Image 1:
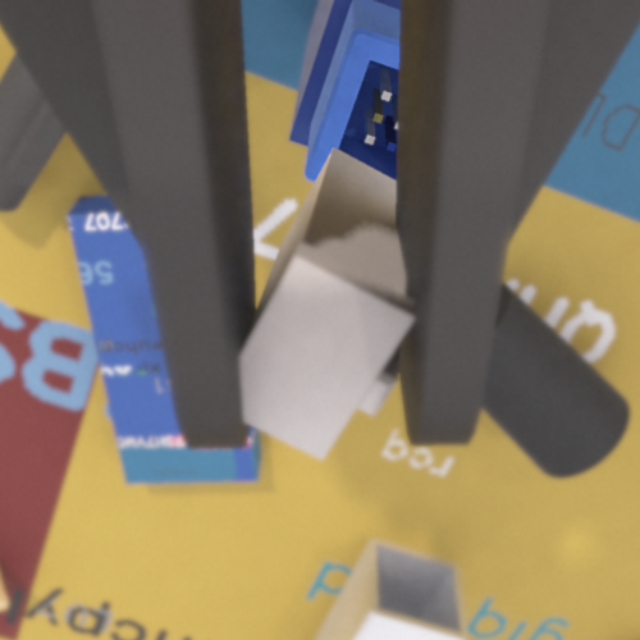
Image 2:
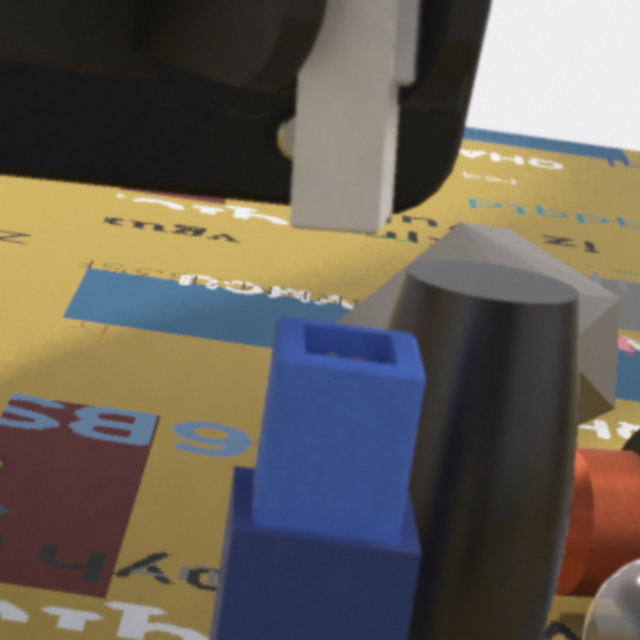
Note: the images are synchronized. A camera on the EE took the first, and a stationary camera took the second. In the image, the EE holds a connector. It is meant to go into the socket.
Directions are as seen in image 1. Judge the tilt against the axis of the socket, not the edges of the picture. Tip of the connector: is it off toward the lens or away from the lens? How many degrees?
Away from the lens, 4°
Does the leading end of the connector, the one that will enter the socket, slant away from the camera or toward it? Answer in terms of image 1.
away
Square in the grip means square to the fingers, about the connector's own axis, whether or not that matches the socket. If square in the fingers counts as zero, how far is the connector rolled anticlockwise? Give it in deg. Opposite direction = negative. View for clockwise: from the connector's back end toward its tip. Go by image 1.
-28
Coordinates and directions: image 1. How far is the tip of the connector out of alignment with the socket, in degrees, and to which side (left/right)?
4 degrees, right
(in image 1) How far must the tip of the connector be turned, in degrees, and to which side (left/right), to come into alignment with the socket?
4 degrees, left
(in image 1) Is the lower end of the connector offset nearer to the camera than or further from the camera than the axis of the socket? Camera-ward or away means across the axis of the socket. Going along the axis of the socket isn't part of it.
Further
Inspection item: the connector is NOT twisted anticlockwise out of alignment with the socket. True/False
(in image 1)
True
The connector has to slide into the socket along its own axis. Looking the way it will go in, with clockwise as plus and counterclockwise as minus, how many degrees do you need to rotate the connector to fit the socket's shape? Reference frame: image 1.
-9°
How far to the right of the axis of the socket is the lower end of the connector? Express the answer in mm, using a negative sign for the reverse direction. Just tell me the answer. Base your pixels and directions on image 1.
-3.9
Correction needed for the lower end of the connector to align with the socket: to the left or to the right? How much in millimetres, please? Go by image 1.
3.9 mm right
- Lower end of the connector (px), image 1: [343, 216]
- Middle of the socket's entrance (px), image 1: [389, 127]
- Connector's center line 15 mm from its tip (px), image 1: [325, 298]
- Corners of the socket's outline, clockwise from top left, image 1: [369, 59], [450, 87], [407, 190], [332, 165]
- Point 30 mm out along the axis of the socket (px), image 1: [406, 296]
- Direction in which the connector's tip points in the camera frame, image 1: [0.11, -0.46, 0.88]
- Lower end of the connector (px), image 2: [341, 223]
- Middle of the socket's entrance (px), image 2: [349, 344]
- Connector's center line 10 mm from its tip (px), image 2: [349, 88]
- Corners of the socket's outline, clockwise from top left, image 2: [303, 323], [391, 335], [397, 365], [305, 353]
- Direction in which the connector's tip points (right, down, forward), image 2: [-0.04, 0.97, 0.23]
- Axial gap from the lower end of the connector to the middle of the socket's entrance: 10.2 mm
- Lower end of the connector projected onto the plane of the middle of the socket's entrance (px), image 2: [321, 355]
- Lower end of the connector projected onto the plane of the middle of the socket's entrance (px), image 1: [345, 169]
